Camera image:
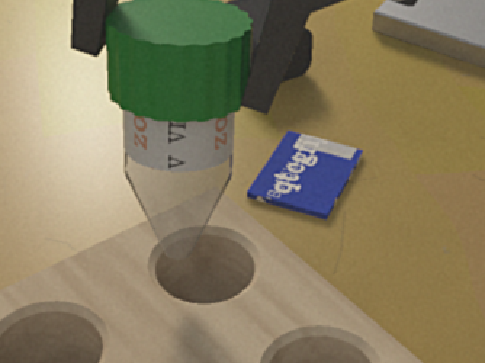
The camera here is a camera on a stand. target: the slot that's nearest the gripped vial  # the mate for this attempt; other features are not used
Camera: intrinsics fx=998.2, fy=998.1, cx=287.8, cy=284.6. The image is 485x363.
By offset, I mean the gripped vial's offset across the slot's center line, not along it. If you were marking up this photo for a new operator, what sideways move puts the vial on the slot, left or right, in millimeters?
Right, 5.8 mm
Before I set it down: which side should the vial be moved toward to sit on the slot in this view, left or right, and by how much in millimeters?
Right, 5.8 millimeters
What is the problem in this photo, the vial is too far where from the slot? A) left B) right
A
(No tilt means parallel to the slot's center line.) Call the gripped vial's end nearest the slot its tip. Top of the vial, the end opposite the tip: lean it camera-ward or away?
Camera-ward
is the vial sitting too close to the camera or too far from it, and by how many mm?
too close to the camera, 5.3 mm
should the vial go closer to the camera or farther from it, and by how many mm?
farther from the camera, 5.3 mm
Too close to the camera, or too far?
Too close.
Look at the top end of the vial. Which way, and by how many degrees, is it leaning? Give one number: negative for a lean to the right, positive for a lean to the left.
-3°
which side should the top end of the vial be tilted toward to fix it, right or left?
left
